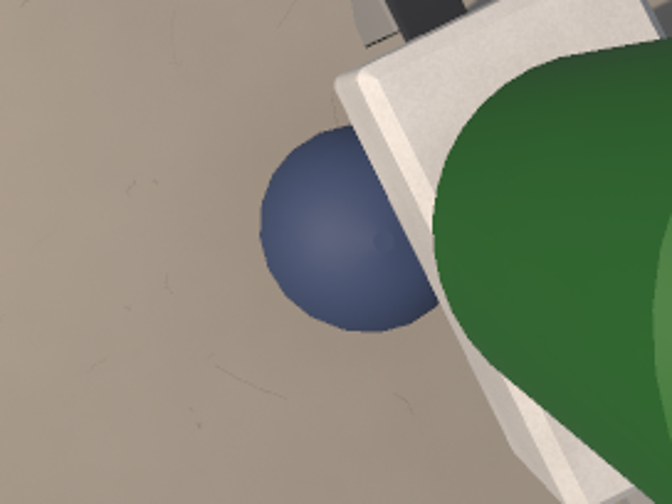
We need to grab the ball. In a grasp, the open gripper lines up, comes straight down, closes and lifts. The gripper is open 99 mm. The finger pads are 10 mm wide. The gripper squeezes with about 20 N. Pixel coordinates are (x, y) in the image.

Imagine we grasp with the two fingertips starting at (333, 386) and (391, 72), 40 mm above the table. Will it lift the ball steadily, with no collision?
Yes.
